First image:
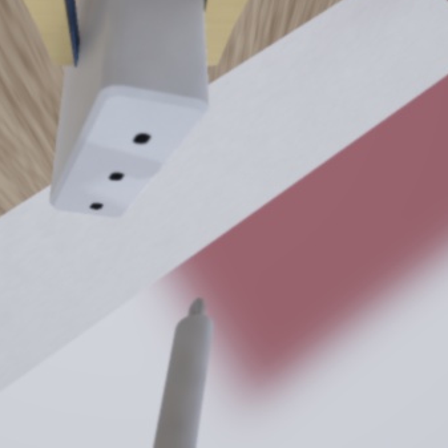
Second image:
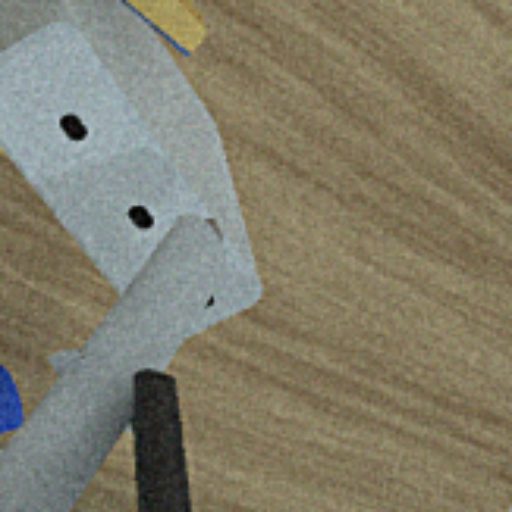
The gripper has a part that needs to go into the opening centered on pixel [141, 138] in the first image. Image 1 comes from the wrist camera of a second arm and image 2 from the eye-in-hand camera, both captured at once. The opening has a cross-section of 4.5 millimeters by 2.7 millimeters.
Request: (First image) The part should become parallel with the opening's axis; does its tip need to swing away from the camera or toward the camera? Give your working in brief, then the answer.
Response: If it were straight, the part would be seen about 78° from end-on
It's seen about 55° from end-on
Its rear end leans 78 - 55 = 23° toward the camera, so its tip points away from the camera
Final answer: toward
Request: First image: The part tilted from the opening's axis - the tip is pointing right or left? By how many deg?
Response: right, 11 degrees
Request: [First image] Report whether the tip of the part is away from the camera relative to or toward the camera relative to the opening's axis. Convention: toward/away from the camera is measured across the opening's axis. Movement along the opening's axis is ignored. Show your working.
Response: The first image: tip at [198, 302], opening at [141, 138]
The second image: tip at [213, 228], opening at [73, 127]
Let g be the gap along the axis, d the offset away from the first image's camera, and s the offset to the right in the first image
s ≈ 9.9 mm
In the first image it looks 28.0 mm out along the axis: 0.89 g + 0.45 d - 0.02 s = 28.0
In the second image it looks 16.4 mm across the axis (right is positive): 0.77 d + 0.64 s = 16.4
Solving: g = 25.1 mm, d = 13.1 mm
Final answer: away
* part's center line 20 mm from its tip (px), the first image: [178, 423]
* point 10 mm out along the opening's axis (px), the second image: [74, 164]
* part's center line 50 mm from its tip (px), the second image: [26, 493]
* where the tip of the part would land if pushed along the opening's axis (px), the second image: [190, 128]
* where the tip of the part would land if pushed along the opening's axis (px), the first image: [193, 168]
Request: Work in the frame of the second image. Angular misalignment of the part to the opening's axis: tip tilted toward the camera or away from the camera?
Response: away
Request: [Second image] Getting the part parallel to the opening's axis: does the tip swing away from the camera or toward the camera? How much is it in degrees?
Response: toward, 9 degrees
